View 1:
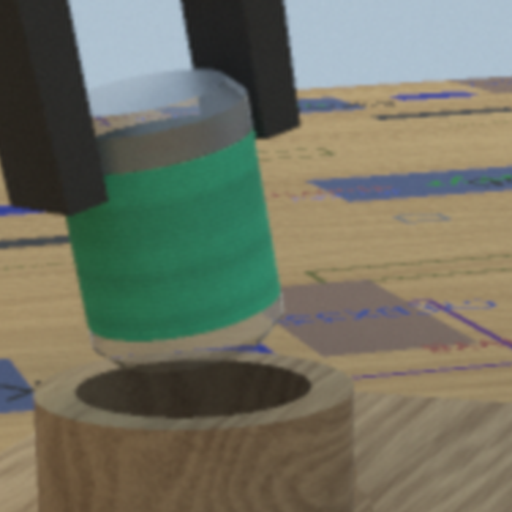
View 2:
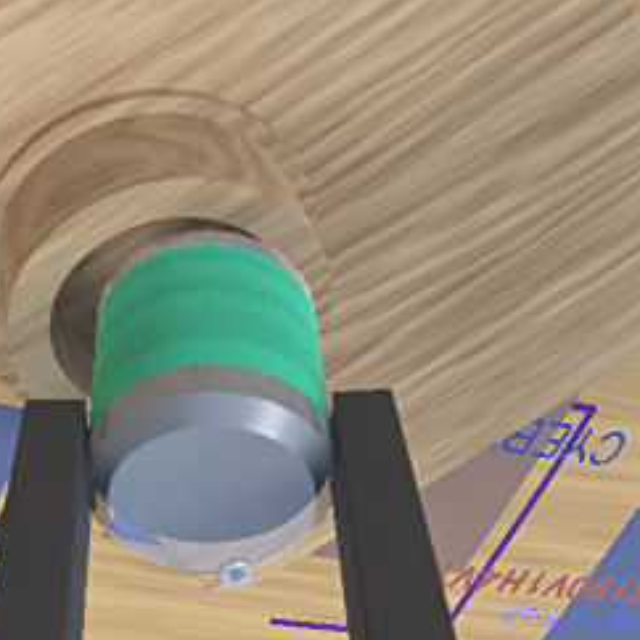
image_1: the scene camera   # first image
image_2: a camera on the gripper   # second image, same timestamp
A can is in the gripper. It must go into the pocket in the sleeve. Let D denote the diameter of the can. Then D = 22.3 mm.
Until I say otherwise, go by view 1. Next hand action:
Tilt the can's rear end 9 deg right and 6 deg to the far side, pivoting on its leading end. Move the can 5 mm to the near side. Then slide it straight in.
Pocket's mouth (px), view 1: [193, 387]
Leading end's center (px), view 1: [190, 342]
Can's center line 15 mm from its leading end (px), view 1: [166, 216]
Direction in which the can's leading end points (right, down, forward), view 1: [0.19, 0.92, 0.34]
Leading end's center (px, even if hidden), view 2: [206, 308]
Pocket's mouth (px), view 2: [172, 320]
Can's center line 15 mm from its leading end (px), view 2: [208, 400]
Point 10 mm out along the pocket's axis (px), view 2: [189, 377]
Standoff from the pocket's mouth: 4 mm
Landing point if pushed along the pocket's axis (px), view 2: [198, 286]
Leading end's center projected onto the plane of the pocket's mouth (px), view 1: [191, 376]
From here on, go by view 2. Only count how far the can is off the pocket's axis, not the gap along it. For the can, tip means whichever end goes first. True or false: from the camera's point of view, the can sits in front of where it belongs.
True
